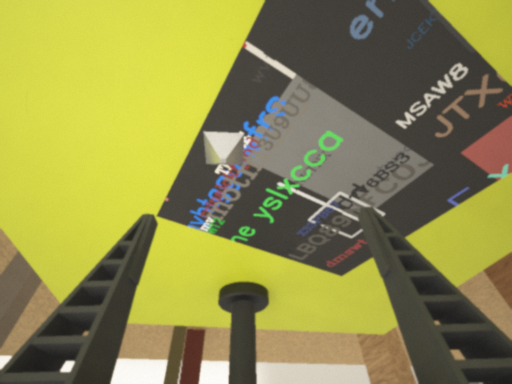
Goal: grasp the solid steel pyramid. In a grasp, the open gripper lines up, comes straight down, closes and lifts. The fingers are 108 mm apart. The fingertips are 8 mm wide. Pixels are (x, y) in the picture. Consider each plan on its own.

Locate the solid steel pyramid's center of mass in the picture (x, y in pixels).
(224, 152)

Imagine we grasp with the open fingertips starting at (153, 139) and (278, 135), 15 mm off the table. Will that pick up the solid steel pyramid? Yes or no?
No

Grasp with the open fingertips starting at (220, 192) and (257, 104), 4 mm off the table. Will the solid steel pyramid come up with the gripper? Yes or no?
No
